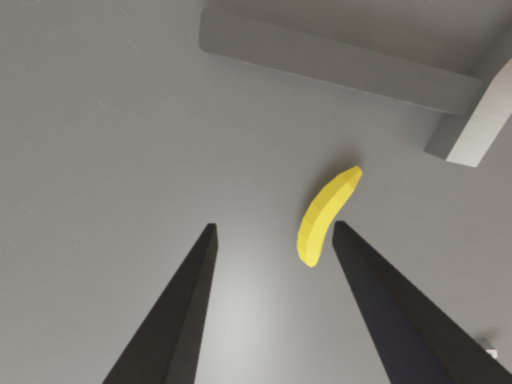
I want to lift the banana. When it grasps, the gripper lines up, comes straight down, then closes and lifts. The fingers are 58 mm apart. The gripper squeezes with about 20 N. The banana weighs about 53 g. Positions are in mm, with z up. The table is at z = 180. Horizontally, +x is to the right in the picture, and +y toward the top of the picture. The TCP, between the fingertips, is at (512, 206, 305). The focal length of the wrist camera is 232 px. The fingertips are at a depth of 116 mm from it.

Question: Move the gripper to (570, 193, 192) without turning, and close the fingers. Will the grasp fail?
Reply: Yes
